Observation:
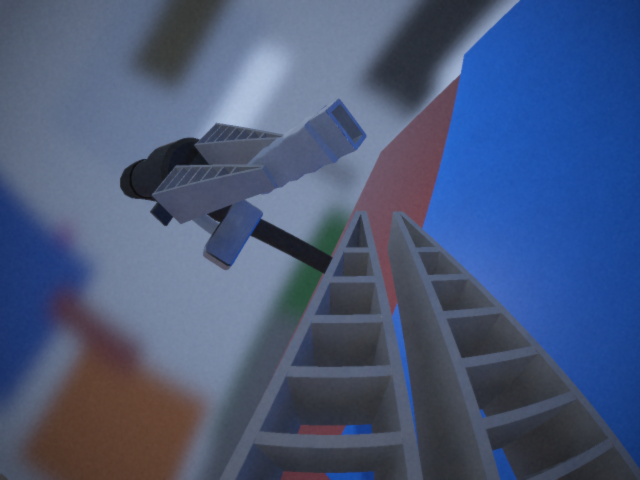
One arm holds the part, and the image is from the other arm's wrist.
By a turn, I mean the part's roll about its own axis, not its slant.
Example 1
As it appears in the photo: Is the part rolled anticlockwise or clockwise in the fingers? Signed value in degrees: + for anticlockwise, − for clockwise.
-6.2
